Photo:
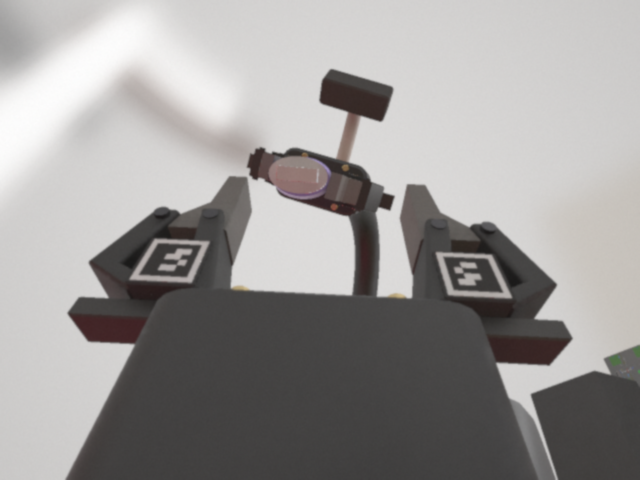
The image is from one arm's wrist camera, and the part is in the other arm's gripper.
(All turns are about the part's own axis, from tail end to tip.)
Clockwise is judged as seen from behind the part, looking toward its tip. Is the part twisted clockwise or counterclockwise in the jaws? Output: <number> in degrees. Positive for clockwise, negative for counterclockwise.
12

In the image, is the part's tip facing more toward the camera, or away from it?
Toward

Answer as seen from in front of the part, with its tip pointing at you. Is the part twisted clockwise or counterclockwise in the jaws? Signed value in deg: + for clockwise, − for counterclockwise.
-12
